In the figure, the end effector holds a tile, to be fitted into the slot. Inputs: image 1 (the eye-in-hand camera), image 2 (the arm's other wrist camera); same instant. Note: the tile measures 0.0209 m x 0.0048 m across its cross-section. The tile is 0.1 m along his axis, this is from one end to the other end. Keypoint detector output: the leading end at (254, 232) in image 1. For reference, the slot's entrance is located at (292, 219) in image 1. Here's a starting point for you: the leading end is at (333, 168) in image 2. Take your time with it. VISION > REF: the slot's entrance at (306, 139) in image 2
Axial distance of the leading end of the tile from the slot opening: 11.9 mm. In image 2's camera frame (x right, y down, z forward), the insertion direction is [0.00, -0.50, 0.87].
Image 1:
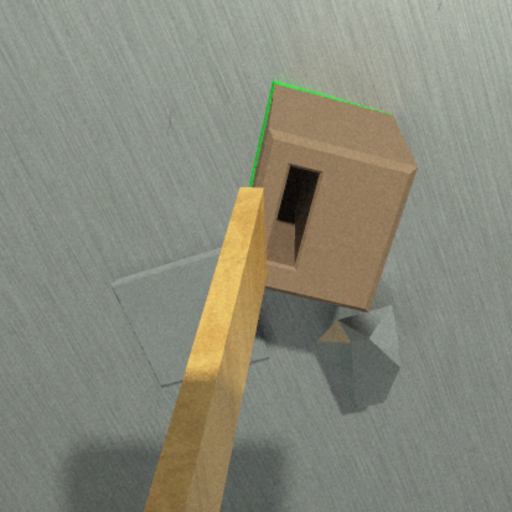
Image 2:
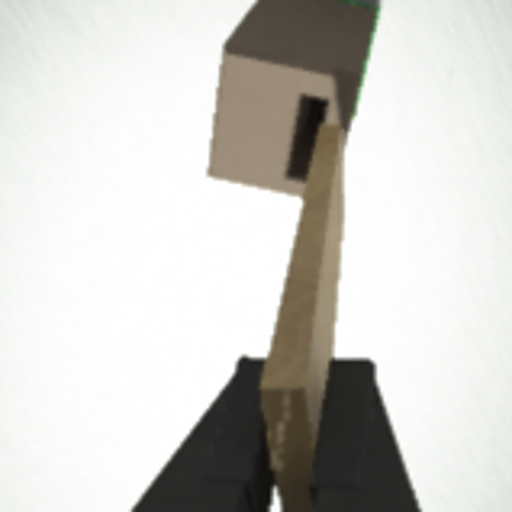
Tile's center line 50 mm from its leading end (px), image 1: (215, 393)
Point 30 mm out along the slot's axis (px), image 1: (291, 273)
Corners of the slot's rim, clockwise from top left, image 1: (290, 166), (320, 174), (294, 268), (266, 261)
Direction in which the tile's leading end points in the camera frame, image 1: [0.08, -0.64, 0.76]
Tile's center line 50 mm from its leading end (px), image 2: (319, 266)
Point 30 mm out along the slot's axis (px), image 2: (284, 205)
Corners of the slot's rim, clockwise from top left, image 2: (300, 94), (328, 100), (312, 182), (285, 176)
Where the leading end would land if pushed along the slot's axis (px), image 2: (339, 144)
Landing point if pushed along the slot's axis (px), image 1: (256, 213)

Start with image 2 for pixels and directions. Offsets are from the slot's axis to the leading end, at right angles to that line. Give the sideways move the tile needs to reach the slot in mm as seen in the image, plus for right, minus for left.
-7.9 mm

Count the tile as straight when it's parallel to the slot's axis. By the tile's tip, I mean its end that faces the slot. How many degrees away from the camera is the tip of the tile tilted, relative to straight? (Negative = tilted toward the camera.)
11°

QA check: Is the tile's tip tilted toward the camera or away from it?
The tip is tilted 11° away from the camera.

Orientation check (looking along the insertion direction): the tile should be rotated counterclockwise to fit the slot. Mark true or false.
False

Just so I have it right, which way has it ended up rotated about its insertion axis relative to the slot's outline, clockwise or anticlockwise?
Anticlockwise

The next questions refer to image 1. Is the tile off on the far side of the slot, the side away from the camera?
No

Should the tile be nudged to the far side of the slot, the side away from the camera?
Yes
